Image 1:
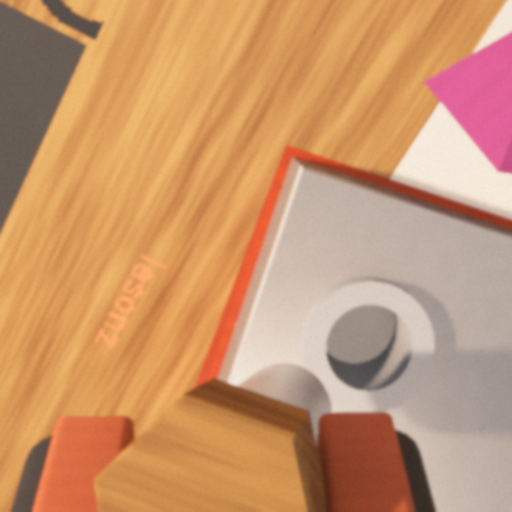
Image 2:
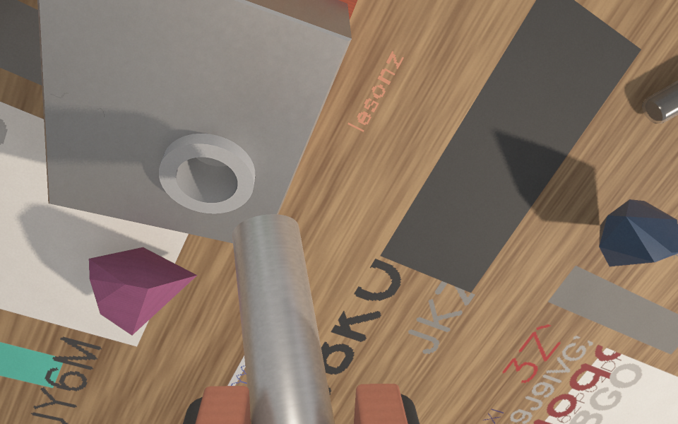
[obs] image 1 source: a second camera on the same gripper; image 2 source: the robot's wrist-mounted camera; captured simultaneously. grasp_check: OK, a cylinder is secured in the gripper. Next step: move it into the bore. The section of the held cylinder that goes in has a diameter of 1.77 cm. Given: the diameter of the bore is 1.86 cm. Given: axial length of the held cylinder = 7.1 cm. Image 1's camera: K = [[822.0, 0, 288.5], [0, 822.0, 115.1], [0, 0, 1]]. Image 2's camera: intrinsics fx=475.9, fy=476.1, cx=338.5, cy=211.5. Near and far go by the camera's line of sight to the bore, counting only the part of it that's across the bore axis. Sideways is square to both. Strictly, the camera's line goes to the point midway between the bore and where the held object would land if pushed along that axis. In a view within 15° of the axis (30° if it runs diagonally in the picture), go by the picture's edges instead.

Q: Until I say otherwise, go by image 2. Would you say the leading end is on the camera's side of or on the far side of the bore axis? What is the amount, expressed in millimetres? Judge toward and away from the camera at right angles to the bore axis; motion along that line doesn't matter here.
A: Camera's side, 8.3 mm
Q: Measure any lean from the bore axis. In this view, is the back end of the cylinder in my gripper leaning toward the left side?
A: No
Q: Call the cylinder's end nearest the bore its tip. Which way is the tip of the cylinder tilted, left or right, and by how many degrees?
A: Left, 13 degrees
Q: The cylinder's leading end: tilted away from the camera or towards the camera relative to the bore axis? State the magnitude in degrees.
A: Towards, 11 degrees
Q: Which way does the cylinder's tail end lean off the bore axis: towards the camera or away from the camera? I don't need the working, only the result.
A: Away
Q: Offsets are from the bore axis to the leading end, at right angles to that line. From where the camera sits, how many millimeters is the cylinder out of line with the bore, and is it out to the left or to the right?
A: 18.6 mm, to the right
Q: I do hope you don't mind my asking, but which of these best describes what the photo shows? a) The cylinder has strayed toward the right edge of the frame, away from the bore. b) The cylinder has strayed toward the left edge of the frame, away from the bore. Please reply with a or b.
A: a
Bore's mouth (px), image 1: [369, 347]
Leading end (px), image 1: [283, 413]
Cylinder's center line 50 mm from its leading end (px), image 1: [240, 474]
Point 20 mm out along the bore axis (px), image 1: [388, 380]
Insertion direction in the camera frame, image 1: [-0.08, -0.03, 1.00]
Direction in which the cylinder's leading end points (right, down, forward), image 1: [0.10, 0.20, 0.97]
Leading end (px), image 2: [266, 232]
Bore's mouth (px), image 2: [206, 181]
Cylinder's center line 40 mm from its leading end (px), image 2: [287, 386]
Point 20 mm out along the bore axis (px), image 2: [195, 229]
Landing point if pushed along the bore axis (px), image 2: [272, 172]
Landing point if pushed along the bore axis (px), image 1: [275, 368]
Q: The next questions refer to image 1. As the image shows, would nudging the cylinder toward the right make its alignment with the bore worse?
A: No
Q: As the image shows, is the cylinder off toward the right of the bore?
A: No
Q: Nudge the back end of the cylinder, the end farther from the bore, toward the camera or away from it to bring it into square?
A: Away from it
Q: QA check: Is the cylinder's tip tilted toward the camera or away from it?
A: The tip is tilted 16° away from the camera.
